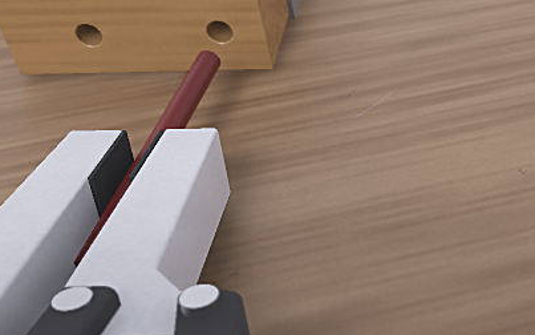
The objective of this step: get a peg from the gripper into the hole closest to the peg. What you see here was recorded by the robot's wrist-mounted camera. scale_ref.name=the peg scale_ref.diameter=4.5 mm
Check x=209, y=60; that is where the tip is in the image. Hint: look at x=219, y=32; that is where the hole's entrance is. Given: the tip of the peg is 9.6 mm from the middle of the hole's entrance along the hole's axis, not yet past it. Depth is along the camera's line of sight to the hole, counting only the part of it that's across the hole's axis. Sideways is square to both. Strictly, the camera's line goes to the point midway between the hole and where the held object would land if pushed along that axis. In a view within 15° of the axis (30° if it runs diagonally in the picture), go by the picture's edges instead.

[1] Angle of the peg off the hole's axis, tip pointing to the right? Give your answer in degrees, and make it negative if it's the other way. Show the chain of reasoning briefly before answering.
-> Tip at x=209, y=60
20 mm back along its center line: x=172, y=124
If it were straight, that would be at x=183, y=124
The difference has a component of 11.2 px to the left
At about 6.05 px/mm, that's 11.2 / 6.05 = 1.9 mm
Its rear end leans asin(1.9 / 20) = 5° that way, so its tip points to the right
So: 5
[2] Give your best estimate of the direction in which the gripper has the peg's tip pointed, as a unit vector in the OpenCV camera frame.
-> [0.09, -0.67, 0.73]
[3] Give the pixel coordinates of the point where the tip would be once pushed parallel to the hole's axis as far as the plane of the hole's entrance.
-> x=219, y=33
